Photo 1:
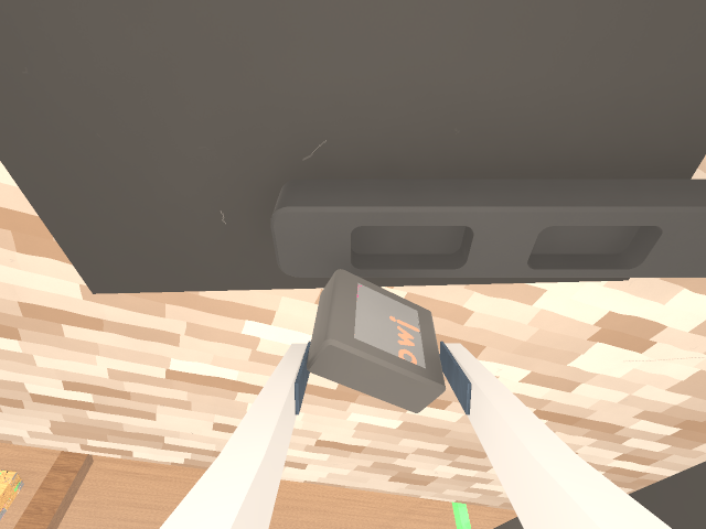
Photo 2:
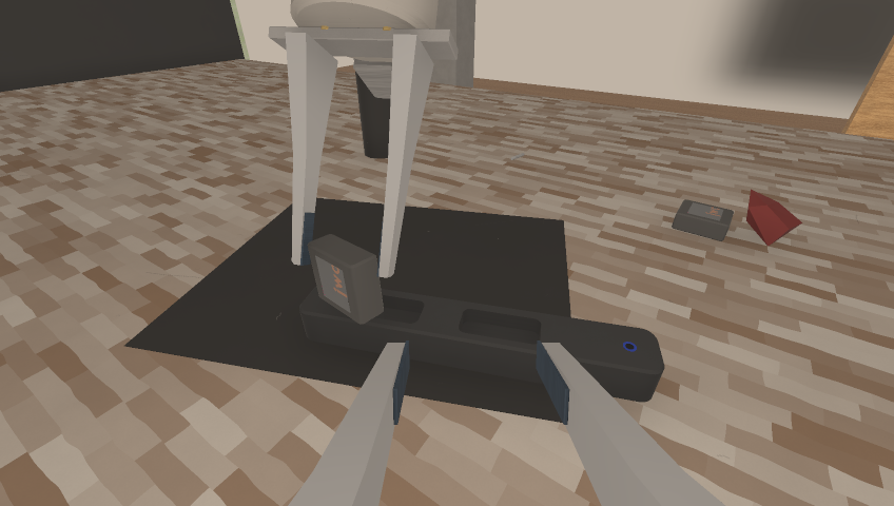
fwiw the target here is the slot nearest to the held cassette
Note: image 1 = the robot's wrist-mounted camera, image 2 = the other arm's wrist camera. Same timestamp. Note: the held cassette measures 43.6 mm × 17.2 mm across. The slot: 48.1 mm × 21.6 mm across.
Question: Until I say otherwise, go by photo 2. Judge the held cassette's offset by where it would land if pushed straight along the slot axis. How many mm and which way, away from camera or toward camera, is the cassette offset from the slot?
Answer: 9 mm toward the camera.
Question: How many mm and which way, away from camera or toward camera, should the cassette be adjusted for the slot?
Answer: 9 mm away from the camera.
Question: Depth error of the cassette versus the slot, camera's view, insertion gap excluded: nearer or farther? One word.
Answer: nearer
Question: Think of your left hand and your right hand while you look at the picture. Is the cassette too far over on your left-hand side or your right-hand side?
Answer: It's too far over on the left-hand side.
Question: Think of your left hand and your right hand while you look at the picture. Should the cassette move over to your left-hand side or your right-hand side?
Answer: It should move over to the right-hand side.
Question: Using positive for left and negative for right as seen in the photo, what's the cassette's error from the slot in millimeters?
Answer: +20 mm
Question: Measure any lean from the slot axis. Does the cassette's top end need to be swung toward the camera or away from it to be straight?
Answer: The top end needs to be swung toward the camera.
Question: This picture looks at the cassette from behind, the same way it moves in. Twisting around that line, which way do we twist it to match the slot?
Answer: Counterclockwise.
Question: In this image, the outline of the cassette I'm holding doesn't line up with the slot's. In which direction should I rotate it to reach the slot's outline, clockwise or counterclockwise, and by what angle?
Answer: Counterclockwise, 28.8°.
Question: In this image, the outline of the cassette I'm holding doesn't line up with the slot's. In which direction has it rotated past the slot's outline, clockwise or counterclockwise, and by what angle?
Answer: Clockwise, 28.8°.
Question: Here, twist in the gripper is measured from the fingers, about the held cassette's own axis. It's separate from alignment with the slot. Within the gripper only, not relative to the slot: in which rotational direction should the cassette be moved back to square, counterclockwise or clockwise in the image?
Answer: Counterclockwise
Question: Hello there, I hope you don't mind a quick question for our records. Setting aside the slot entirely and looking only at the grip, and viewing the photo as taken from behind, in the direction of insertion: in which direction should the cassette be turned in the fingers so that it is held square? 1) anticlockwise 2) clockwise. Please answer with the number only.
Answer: 1
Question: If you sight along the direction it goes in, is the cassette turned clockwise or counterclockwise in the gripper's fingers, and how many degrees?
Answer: Clockwise, 28.9 degrees
